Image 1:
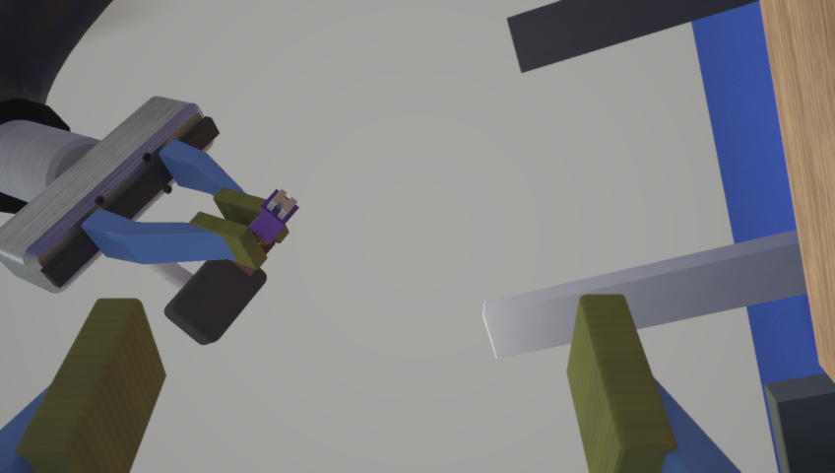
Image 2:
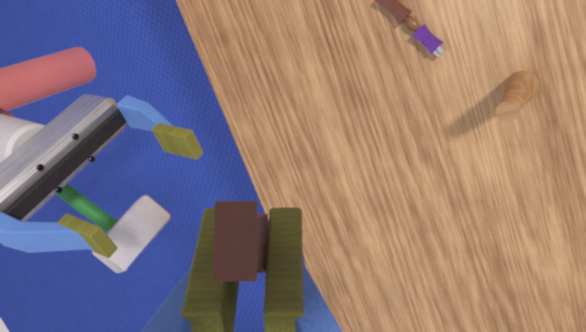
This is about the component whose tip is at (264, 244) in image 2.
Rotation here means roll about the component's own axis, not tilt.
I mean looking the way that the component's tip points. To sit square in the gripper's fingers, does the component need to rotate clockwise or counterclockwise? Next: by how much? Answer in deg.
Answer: 0 degrees
